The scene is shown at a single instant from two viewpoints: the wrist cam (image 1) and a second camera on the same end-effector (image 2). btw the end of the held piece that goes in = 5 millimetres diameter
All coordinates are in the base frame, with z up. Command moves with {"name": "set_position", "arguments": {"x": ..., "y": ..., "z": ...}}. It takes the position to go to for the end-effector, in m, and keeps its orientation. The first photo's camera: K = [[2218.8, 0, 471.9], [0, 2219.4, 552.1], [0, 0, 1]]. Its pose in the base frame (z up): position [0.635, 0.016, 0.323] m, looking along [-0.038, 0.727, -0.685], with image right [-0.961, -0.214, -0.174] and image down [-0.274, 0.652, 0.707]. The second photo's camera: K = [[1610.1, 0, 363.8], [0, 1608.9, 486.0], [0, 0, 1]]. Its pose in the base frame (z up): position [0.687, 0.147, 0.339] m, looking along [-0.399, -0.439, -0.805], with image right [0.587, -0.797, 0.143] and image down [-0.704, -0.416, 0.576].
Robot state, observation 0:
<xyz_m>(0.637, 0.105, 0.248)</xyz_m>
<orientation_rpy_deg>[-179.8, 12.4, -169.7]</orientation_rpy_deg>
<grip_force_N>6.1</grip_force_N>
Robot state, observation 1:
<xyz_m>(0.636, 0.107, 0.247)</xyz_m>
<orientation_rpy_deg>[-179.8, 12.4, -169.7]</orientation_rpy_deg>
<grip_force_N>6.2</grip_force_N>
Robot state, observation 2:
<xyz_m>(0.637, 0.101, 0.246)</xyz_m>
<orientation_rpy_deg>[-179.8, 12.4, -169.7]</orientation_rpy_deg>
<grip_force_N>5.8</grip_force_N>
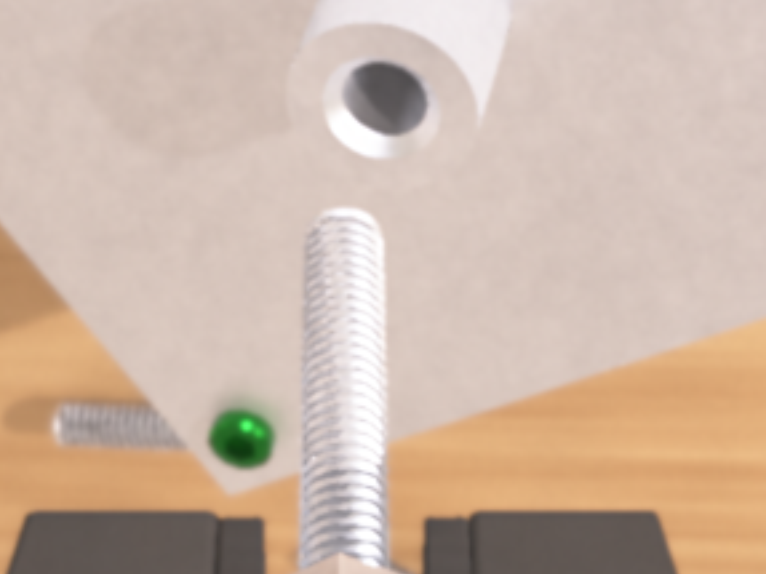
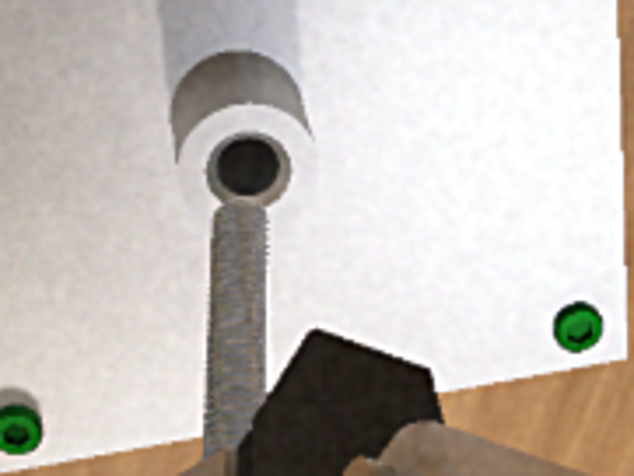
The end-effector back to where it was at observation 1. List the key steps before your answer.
Now at (0.637, 0.101, 0.246)
Move by (-0.001, 0.006, 0.001)
x: 0.637 - 0.001 = 0.636
y: 0.101 + 0.006 = 0.107
z: 0.246 + 0.001 = 0.247
Answer: {"name": "set_position", "arguments": {"x": 0.636, "y": 0.107, "z": 0.247}}

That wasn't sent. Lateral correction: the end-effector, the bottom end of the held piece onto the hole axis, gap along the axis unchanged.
{"name": "set_position", "arguments": {"x": 0.637, "y": 0.099, "z": 0.246}}
